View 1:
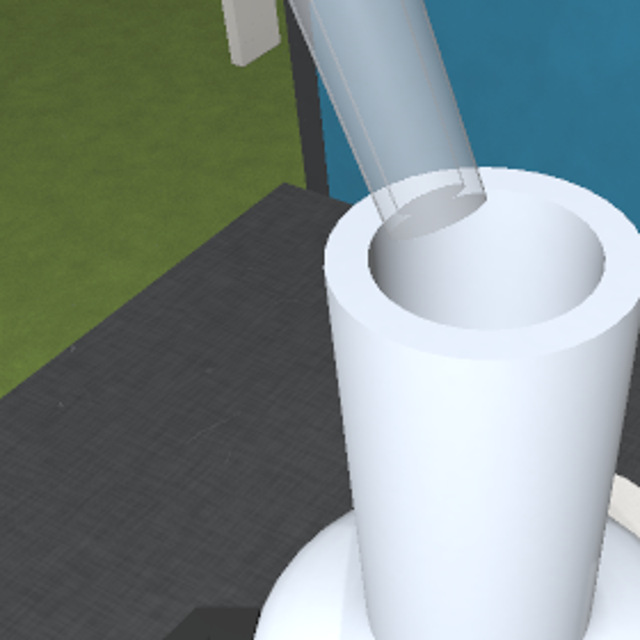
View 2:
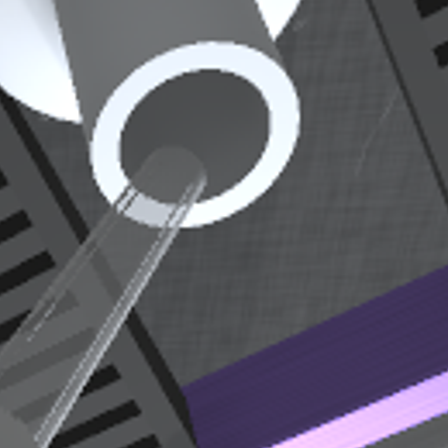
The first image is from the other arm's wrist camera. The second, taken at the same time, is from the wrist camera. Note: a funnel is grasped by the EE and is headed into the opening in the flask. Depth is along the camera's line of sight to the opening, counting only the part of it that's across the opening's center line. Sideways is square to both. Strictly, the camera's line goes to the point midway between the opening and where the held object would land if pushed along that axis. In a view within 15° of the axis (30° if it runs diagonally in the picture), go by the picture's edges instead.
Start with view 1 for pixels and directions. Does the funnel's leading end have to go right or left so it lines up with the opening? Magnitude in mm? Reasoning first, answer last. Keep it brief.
Tip at (437, 216), opening at (486, 254)
Gap along the axis ≈ 2.4 mm
Pushed straight in, it lands at (438, 261)
Its miss has a component of 48.1 px left
Scale that way ≈ 20.66 px/mm
Offset = 48.1 / 20.66 = 2.3 mm
=> 2.3 mm right
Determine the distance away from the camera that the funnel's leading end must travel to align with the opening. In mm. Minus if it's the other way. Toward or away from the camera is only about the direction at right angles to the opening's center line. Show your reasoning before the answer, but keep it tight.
View 1: tip at (437, 216), opening at (486, 254)
View 2: tip at (173, 176), opening at (194, 139)
Let g be the gap along the axis, d the offset away from view 1's camera, and s the offset to the right in view 1
s ≈ -2.3 mm
In view 1 it looks 1.6 mm out along the axis: 0.83 g + 0.56 d + 0.01 s = 1.6
In view 2 it looks 2.0 mm out along the axis: 0.53 g - 0.84 d - 0.12 s = 2.0
Solving: g = 2.3 mm, d = -0.6 mm
=> 0.6
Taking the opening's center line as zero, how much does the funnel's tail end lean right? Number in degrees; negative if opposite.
-21
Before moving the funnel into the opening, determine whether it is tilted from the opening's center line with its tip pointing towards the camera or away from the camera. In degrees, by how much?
17° towards
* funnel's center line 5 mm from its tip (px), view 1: (395, 104)
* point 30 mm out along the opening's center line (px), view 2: (271, 376)
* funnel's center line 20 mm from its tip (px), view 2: (87, 303)
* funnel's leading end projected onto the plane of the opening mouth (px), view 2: (169, 160)
